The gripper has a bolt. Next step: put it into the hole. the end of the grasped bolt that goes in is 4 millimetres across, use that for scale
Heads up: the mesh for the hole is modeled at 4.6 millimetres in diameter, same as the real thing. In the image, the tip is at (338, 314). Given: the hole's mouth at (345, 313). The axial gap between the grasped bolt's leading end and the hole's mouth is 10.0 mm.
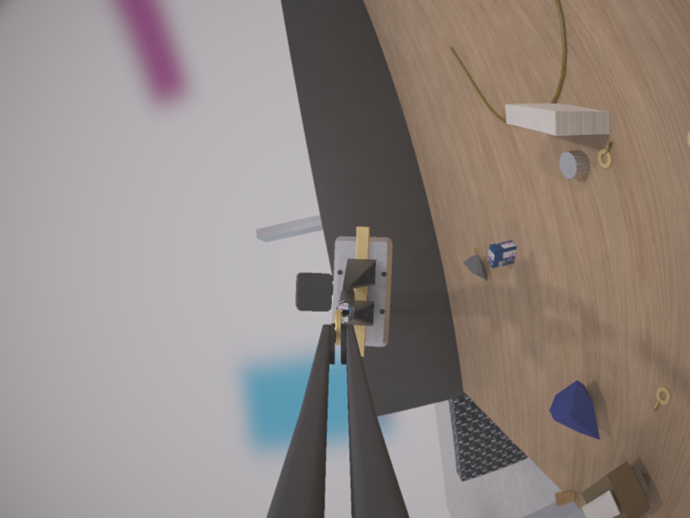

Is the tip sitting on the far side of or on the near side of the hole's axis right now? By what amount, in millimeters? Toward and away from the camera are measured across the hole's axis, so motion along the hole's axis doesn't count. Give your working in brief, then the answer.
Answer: Tip at (338, 314), hole at (345, 313)
Gap along the axis ≈ 10.0 mm
Pushed straight in, it lands at (339, 308)
Its miss has a component of 4.5 px to the near side
Scale that way ≈ 1.73 px/mm
Offset = 4.5 / 1.73 = 2.6 mm
Answer: Near side, 2.6 mm

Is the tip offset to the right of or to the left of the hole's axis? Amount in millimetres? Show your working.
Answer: Tip at (338, 314), hole at (345, 313)
Gap along the axis ≈ 10.0 mm
Pushed straight in, it lands at (339, 308)
Its miss has a component of 7.4 px left
Scale that way ≈ 1.83 px/mm
Offset = 7.4 / 1.83 = 4.0 mm
Answer: Left, 4.0 mm
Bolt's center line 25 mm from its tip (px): (338, 332)
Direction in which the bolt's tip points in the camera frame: [-0.02, -0.16, 0.99]
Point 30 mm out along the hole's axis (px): (343, 334)
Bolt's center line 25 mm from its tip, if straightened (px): (334, 332)
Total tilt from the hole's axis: 3°
